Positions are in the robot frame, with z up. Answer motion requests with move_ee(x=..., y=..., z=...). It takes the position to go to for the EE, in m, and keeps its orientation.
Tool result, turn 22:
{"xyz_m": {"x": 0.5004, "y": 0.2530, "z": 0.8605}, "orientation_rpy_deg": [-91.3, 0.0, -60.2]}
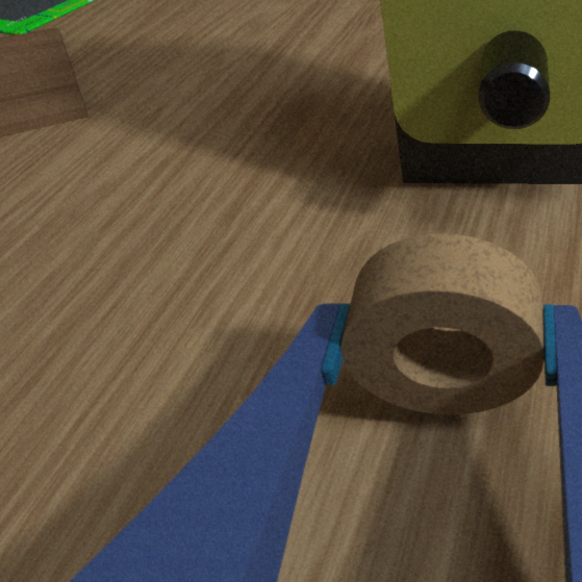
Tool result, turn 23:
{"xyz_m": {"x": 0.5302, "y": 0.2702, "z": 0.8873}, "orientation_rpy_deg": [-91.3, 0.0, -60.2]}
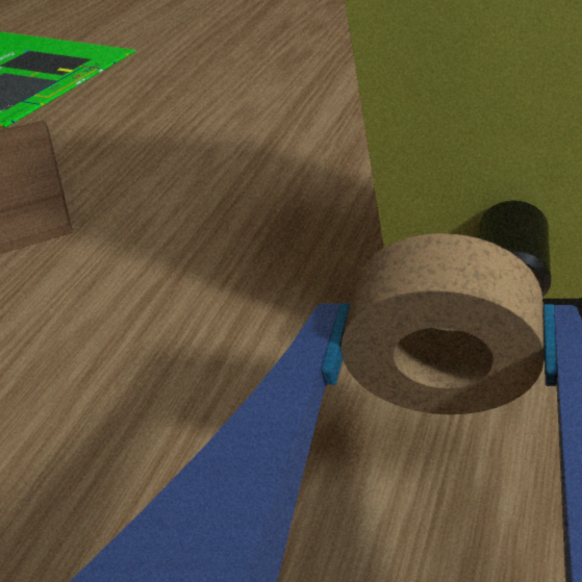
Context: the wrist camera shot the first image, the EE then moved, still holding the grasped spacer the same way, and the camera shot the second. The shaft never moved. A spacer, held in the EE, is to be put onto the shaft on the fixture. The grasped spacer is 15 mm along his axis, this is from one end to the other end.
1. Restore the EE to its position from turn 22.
move_ee(x=0.5004, y=0.2530, z=0.8605)
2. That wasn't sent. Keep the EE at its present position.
move_ee(x=0.5302, y=0.2702, z=0.8873)
